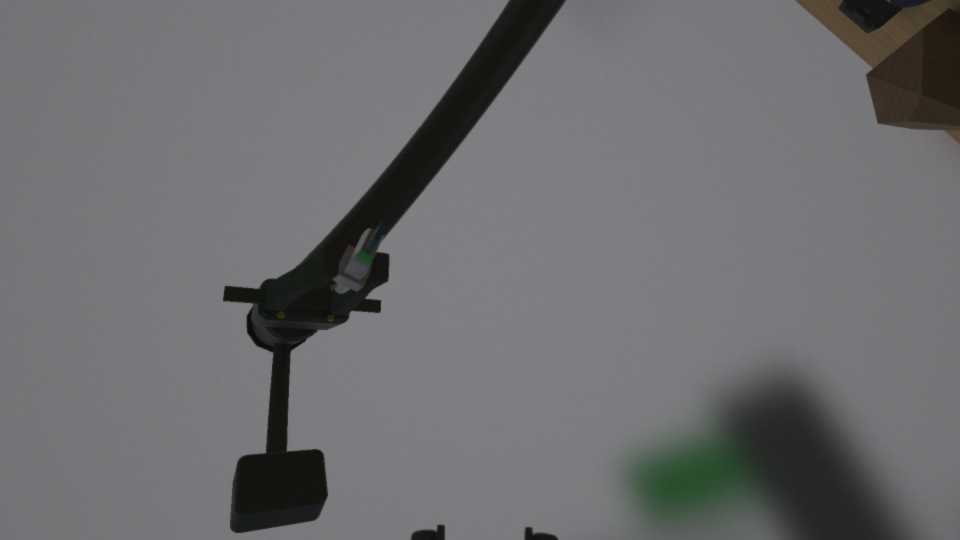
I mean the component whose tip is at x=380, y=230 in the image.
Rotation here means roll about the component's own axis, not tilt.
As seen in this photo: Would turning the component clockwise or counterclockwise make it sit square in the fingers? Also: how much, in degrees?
counterclockwise, 22 degrees
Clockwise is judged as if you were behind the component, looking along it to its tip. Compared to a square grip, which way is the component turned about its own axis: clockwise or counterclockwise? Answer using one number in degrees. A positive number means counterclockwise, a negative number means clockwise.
22
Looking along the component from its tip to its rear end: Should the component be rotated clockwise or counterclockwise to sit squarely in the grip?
counterclockwise
